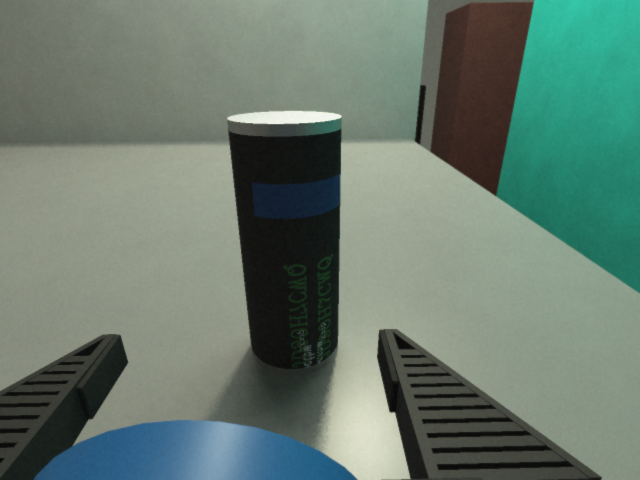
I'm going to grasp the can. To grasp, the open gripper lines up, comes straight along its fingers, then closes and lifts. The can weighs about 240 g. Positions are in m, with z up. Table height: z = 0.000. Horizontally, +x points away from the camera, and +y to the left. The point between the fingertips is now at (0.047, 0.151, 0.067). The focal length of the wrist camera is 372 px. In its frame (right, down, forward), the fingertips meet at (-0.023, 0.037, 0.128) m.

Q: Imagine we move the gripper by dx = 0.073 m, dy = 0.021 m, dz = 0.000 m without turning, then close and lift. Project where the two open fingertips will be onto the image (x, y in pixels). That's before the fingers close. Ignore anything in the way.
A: (152, 253) and (319, 250)

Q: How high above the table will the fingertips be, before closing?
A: 0.067 m

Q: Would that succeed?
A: No.
